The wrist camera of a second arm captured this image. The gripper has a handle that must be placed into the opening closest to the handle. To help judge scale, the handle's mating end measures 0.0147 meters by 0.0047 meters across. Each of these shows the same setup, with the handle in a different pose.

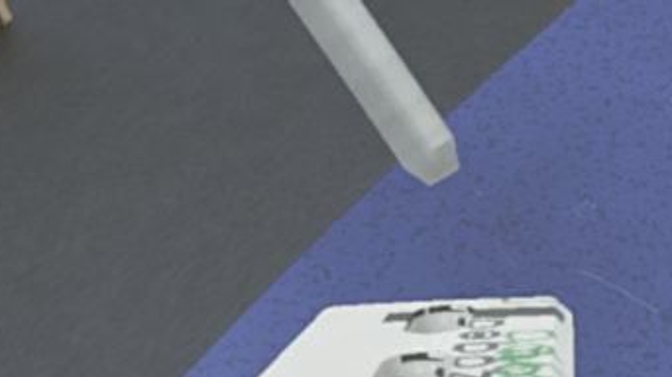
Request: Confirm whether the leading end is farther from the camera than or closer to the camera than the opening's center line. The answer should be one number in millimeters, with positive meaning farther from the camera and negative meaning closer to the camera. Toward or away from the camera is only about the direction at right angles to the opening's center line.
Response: -3
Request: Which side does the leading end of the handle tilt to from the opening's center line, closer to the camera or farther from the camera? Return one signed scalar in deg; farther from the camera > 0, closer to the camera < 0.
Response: -3
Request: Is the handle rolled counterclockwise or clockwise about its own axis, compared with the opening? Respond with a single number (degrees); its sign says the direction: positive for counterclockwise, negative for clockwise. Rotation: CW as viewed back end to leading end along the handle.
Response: 26

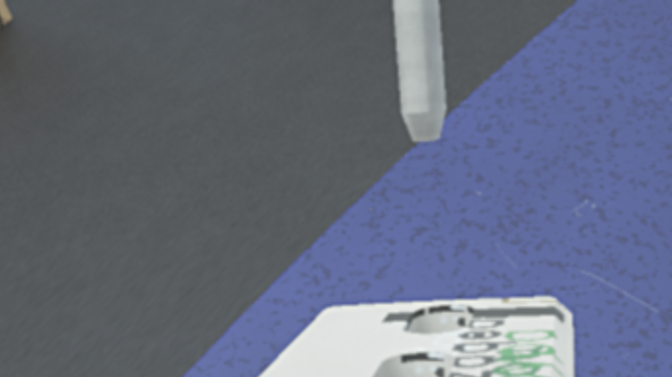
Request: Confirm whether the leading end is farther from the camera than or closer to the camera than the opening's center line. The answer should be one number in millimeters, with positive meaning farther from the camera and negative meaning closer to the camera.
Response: 0
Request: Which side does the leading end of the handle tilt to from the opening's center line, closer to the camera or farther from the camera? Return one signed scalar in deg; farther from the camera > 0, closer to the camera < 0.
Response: 0
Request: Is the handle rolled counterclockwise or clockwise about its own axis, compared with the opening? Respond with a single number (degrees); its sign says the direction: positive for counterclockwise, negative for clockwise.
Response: 0

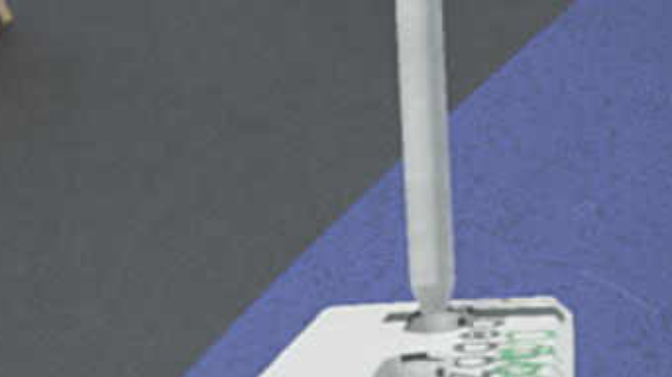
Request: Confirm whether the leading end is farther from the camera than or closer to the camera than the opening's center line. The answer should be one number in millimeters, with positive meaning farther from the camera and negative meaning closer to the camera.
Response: -4
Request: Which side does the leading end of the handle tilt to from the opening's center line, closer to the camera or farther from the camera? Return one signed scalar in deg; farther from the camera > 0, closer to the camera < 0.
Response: -8
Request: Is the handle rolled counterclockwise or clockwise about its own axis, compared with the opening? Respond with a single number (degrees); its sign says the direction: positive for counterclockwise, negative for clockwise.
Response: 0

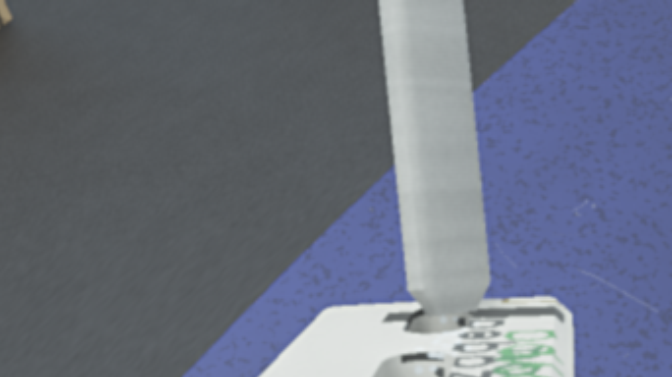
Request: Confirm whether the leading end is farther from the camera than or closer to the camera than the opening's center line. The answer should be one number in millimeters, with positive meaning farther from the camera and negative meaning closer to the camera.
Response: 0
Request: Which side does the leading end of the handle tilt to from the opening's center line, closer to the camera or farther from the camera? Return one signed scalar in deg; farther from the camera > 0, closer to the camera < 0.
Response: -9
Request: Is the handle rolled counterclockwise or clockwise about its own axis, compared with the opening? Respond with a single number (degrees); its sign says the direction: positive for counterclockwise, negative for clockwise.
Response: -37
